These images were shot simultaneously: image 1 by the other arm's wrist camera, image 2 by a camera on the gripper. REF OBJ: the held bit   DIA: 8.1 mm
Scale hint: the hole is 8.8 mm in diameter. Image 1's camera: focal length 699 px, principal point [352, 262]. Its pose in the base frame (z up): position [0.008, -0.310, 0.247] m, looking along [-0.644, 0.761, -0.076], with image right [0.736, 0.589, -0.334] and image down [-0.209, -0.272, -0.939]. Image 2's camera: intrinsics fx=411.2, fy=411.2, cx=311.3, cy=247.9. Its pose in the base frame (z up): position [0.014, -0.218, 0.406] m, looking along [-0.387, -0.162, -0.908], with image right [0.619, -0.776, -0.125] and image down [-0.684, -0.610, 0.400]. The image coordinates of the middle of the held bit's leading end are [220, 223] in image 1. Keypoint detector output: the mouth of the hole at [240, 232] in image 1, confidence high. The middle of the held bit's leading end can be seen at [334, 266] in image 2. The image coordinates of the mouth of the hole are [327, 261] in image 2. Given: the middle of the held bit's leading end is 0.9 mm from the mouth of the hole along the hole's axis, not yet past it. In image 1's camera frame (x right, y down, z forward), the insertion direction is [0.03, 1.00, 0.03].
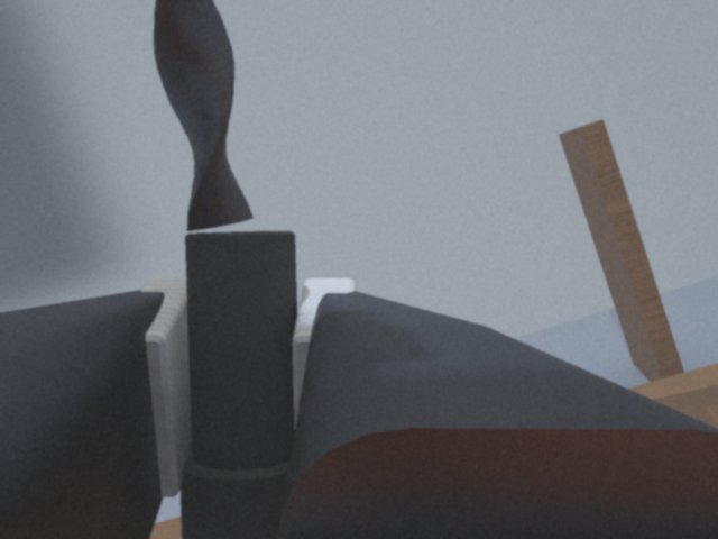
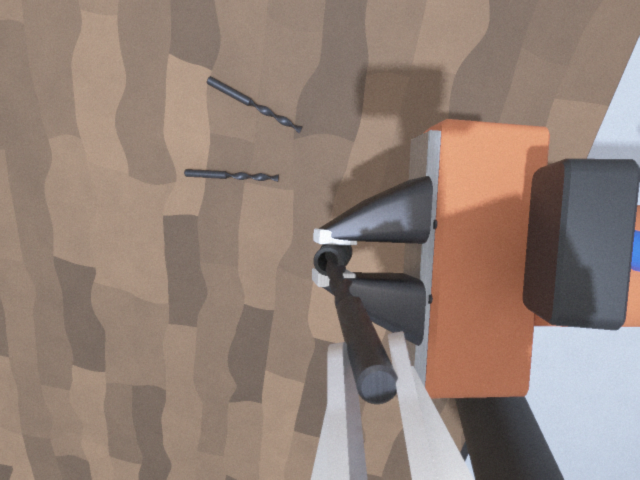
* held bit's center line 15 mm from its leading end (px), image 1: [198, 84]
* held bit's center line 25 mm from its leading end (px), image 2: [340, 282]
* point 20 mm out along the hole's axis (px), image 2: [321, 268]
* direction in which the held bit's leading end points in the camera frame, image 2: [-0.03, -0.19, 0.98]
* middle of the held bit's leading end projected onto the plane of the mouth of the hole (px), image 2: [334, 265]
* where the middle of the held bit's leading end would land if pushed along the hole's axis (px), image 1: [221, 232]
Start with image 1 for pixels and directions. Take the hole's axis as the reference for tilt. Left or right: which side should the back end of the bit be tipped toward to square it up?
Right
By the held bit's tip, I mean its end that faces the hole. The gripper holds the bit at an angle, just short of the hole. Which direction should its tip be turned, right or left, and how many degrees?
Left, 7 degrees
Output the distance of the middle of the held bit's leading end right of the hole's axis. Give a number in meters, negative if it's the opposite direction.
-0.0022
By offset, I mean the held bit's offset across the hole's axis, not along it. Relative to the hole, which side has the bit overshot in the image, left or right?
Left
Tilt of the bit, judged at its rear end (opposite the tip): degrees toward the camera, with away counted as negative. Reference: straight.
10°
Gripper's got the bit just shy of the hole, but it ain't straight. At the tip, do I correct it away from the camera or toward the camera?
Toward
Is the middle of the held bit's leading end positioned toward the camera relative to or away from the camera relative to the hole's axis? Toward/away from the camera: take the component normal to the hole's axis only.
toward
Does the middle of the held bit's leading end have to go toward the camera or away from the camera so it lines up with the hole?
away
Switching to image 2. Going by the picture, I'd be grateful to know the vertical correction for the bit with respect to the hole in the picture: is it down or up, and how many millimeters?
Up, 1.8 mm
